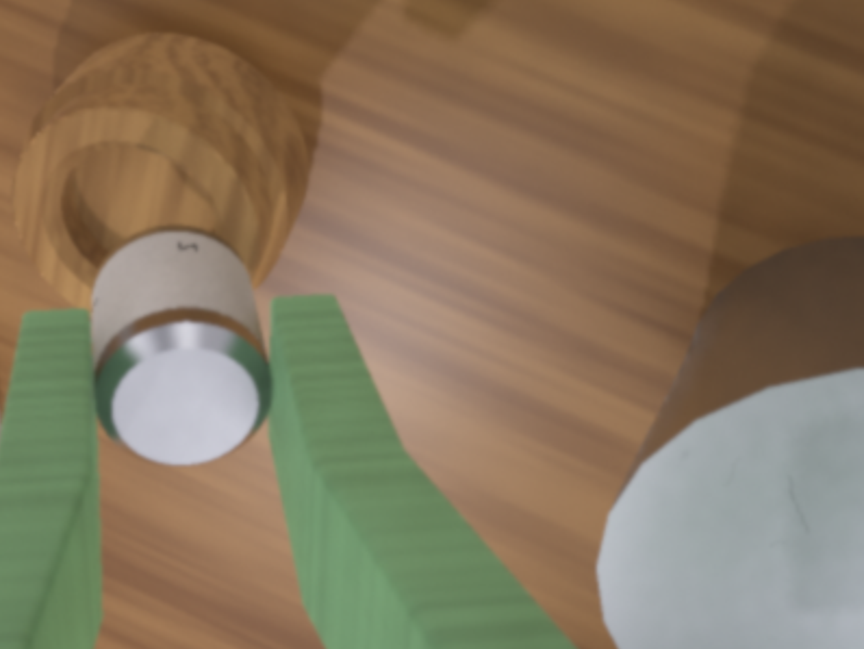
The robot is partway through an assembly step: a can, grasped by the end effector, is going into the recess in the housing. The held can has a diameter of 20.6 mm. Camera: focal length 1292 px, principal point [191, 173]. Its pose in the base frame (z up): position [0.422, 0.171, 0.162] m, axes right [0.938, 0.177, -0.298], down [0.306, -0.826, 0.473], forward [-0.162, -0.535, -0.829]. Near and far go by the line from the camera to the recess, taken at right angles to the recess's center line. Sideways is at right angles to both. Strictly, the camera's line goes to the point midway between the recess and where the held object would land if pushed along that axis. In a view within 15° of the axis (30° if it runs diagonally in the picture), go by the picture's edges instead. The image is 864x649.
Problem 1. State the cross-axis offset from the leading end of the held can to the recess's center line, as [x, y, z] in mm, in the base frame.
[-8.5, 1.2, 0.0]

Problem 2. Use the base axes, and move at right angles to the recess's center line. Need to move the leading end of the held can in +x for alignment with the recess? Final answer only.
No

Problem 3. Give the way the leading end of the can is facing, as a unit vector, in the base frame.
[-0.36, -0.10, -0.93]

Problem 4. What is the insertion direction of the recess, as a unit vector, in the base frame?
[0.00, 0.00, -1.00]

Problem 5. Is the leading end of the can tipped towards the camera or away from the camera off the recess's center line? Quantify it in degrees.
12 deg away

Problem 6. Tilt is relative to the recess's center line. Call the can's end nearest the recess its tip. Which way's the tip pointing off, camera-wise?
Away from the camera.
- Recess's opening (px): [131, 226]
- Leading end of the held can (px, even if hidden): [170, 284]
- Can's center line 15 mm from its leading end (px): [178, 352]
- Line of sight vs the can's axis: 33 deg
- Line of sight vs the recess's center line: 37 deg
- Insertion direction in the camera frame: [0.30, -0.47, 0.83]
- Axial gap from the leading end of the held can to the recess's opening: 8 mm
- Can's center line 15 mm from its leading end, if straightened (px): [132, 351]
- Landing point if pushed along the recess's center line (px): [188, 253]
